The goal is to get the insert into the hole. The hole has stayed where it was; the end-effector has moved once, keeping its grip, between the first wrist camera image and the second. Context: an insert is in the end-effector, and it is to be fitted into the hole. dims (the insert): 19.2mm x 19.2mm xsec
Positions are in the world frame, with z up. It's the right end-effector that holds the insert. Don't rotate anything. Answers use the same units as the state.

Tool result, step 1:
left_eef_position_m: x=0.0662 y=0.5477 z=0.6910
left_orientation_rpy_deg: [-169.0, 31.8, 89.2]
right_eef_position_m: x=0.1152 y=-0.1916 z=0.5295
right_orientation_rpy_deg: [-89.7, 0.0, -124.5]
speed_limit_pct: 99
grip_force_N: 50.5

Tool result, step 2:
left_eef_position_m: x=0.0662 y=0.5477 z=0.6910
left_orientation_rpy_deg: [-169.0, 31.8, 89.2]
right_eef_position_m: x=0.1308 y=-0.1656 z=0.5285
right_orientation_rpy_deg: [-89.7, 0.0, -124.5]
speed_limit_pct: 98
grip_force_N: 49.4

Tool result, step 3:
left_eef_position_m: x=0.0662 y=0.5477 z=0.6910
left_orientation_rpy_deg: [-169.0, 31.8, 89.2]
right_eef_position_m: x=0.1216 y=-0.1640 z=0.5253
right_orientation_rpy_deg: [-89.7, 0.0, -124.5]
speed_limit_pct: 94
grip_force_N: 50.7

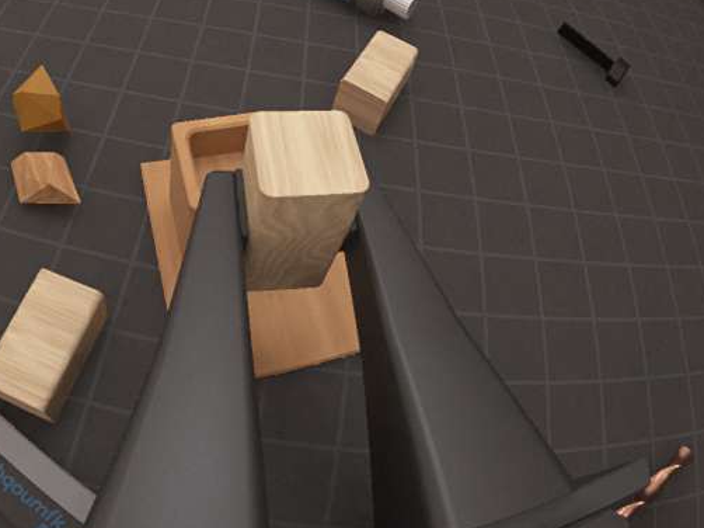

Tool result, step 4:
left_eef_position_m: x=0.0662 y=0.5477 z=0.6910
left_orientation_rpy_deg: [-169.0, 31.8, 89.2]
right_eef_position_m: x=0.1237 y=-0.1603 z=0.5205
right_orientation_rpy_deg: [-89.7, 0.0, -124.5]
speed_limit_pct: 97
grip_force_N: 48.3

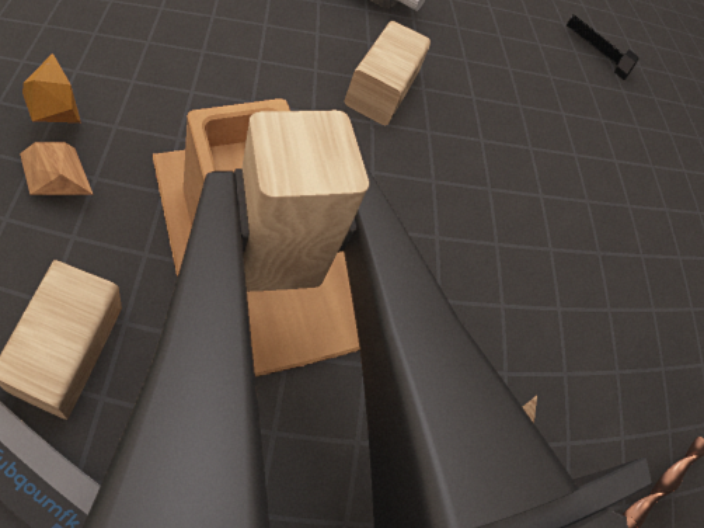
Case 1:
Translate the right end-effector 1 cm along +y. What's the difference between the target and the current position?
x=0.0000 y=0.0100 z=0.0000

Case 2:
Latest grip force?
48.3 N
